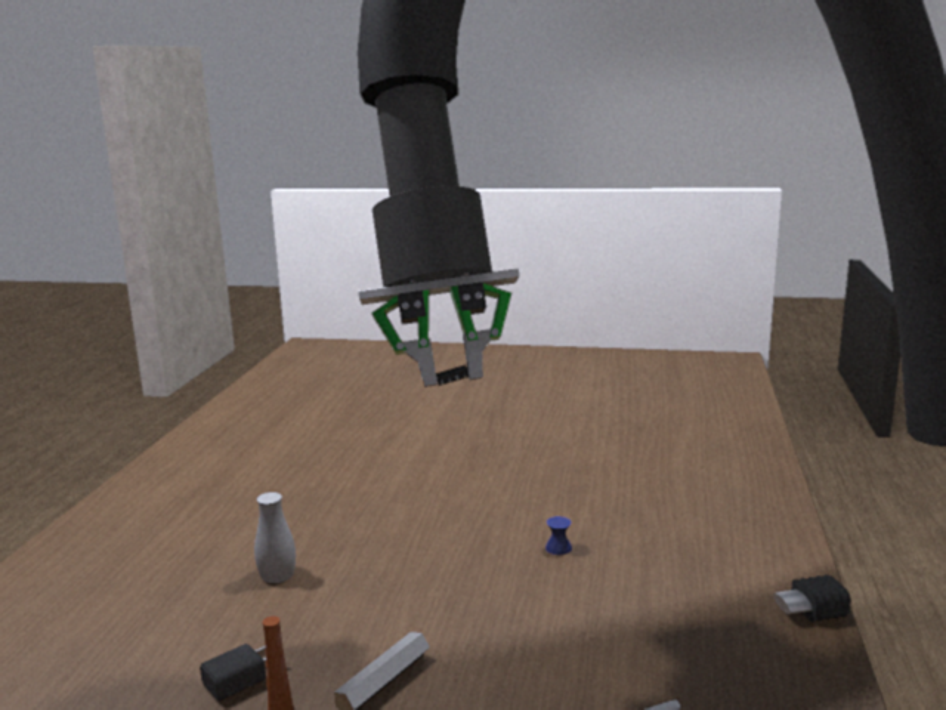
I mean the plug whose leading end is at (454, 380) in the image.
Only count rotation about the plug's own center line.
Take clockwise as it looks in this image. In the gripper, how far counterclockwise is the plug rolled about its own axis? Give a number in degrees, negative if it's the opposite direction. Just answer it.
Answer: 8
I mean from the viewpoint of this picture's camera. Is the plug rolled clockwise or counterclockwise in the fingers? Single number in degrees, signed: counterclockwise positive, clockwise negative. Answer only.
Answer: 8
